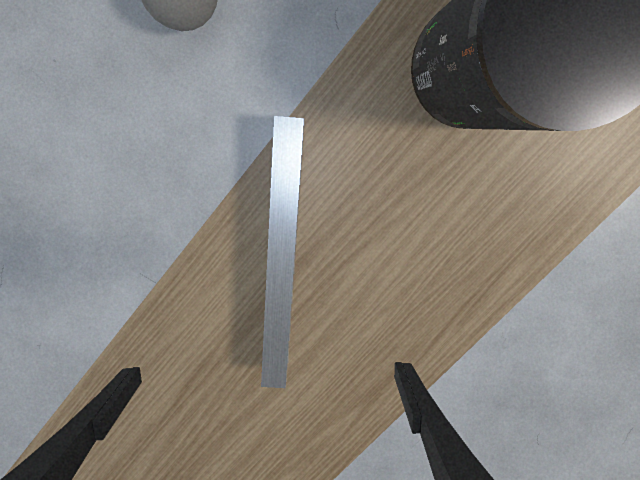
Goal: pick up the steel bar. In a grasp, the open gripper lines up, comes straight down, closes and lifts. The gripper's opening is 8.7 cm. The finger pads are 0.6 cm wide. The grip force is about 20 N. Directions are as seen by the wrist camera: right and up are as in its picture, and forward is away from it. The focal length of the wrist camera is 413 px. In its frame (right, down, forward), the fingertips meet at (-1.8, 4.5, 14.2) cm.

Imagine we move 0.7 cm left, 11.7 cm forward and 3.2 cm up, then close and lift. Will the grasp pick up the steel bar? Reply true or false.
true

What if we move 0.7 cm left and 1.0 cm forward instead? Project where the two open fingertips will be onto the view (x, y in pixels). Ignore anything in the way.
(133, 365) and (370, 360)

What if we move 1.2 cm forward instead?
(155, 363) and (388, 359)
